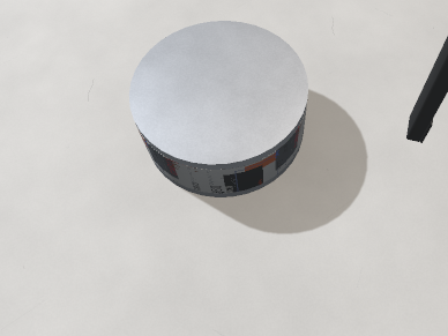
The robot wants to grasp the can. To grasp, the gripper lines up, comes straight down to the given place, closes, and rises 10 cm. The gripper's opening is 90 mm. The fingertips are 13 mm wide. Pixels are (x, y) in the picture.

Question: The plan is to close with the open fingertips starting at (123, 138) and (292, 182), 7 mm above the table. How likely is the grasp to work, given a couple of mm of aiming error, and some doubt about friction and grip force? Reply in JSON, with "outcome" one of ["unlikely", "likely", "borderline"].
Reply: {"outcome": "borderline"}
